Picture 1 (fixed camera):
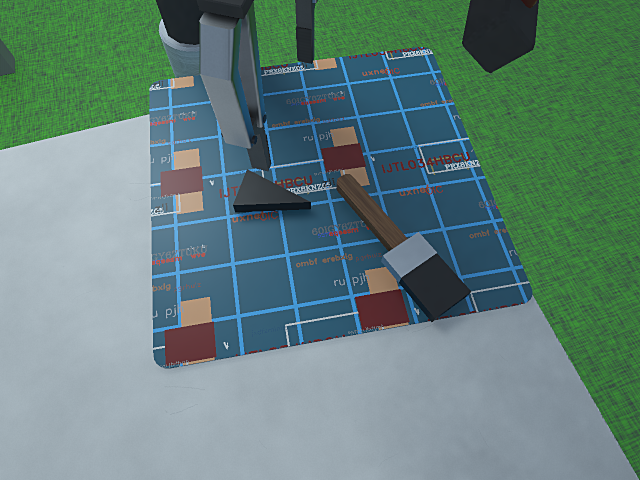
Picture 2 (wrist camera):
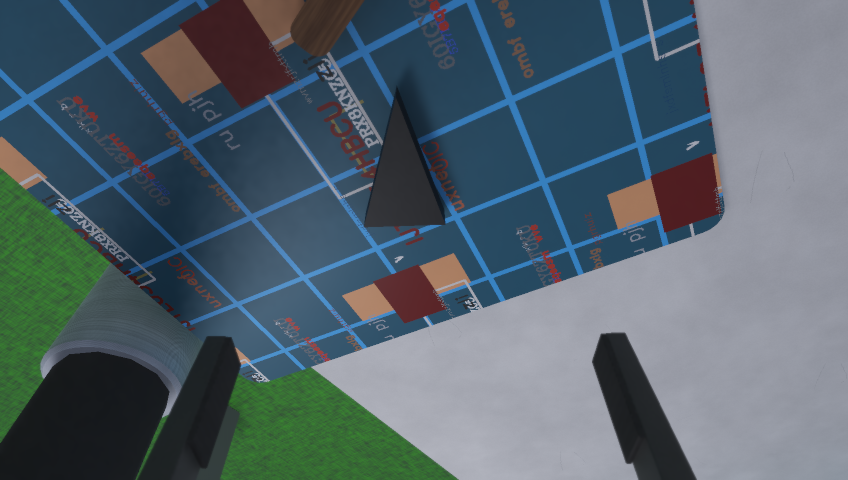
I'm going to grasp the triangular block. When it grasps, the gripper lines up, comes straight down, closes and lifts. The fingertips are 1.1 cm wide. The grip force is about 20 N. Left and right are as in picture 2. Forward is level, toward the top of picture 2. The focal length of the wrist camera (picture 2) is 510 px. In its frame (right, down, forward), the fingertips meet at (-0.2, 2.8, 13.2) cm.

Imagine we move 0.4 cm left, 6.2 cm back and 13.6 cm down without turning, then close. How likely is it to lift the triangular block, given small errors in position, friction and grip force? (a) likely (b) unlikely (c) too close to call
c
